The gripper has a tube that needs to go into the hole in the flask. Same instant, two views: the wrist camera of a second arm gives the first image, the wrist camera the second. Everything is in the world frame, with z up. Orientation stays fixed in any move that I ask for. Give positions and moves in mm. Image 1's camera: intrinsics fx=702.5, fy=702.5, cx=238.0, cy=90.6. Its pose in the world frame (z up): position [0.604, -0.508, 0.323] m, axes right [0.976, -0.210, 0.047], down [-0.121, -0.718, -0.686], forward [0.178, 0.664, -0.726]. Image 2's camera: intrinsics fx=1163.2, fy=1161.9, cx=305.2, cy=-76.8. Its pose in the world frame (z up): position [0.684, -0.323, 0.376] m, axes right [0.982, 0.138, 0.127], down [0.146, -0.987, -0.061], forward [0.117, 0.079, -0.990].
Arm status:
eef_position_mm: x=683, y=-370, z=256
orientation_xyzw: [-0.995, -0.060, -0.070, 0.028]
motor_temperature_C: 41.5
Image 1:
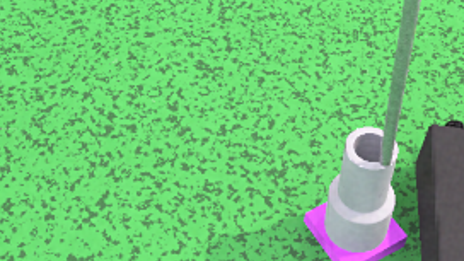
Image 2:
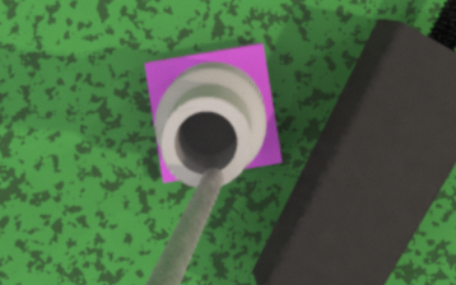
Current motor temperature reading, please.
41.5 C
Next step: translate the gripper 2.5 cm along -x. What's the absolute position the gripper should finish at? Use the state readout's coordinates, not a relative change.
x=658, y=-370, z=256
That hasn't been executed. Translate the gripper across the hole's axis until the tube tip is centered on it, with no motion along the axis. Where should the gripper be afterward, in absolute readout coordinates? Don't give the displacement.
x=680, y=-362, z=256
